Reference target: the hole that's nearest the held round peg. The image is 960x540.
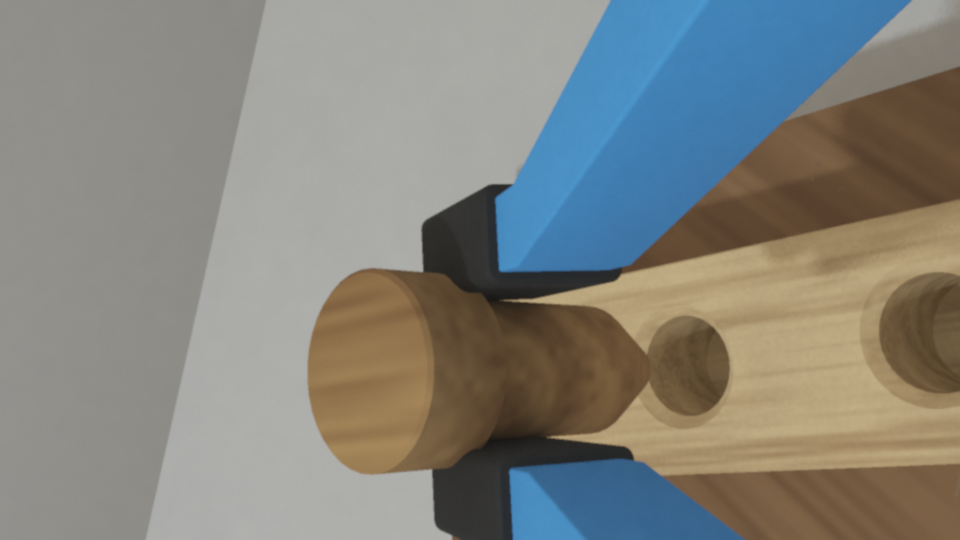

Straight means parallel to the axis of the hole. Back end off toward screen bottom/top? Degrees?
Toward screen top, 2.0°
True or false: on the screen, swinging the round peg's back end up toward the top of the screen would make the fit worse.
True
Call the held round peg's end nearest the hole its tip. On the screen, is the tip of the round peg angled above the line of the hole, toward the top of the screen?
No
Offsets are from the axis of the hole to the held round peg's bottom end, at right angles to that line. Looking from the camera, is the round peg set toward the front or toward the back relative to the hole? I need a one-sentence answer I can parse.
It is set toward the front.
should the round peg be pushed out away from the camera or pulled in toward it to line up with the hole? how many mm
pushed out away from the camera, 13.7 mm
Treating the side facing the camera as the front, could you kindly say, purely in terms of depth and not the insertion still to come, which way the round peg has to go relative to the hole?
Toward the back
